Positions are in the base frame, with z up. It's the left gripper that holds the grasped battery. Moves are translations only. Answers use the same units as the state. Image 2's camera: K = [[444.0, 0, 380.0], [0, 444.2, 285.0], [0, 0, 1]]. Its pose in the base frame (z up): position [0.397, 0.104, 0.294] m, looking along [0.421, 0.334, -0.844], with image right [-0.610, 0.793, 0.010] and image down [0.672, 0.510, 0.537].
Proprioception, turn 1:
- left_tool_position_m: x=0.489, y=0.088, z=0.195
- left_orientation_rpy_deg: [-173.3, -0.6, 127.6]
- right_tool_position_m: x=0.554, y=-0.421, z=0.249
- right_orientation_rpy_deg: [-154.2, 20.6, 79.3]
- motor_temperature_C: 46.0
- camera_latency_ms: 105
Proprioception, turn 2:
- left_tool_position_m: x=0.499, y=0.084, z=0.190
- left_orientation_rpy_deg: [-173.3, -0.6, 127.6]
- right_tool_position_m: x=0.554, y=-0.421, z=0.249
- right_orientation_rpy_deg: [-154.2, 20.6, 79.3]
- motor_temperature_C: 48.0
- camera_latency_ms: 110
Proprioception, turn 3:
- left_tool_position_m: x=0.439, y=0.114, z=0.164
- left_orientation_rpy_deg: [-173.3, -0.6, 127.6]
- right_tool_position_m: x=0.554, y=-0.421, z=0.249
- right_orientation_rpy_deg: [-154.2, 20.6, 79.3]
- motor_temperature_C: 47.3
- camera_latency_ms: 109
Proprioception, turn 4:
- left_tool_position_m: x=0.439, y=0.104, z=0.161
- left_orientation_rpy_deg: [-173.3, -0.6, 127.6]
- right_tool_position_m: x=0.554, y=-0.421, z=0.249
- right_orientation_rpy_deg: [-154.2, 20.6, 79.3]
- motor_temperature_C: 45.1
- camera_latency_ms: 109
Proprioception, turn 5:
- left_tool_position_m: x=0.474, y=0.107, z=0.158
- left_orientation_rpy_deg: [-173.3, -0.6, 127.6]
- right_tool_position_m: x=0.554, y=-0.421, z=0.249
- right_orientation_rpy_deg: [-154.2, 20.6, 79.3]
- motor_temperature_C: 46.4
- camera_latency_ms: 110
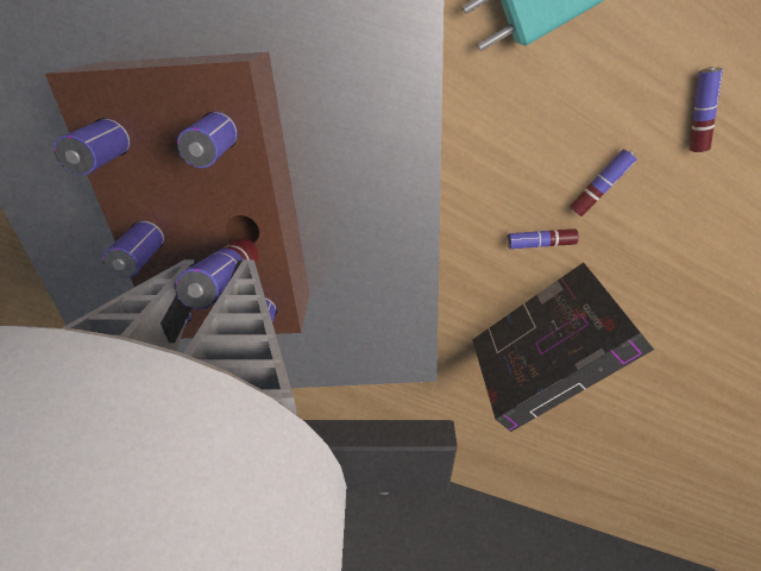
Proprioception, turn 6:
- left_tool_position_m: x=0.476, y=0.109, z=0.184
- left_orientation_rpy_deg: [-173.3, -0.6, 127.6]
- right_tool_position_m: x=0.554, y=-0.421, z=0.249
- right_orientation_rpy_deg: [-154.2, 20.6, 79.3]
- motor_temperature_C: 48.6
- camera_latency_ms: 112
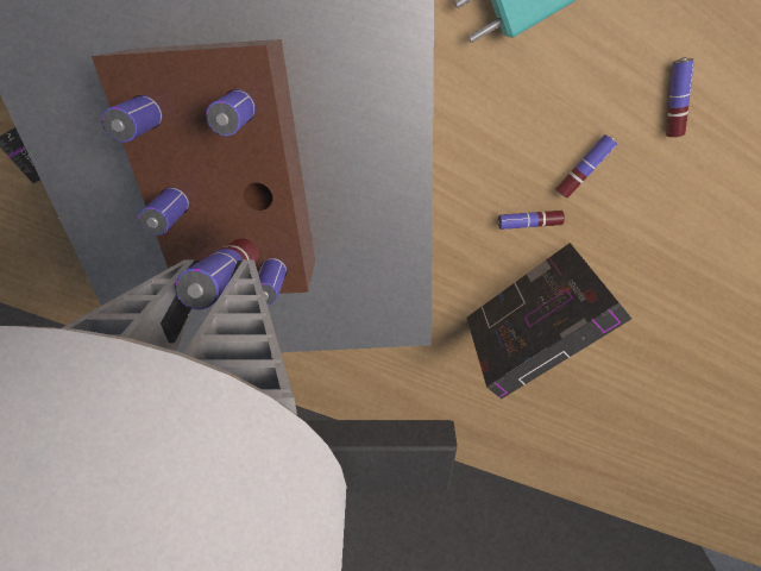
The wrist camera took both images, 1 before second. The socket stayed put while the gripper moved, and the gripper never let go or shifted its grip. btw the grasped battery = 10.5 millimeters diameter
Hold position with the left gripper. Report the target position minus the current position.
x=0.000, y=0.000, z=0.000
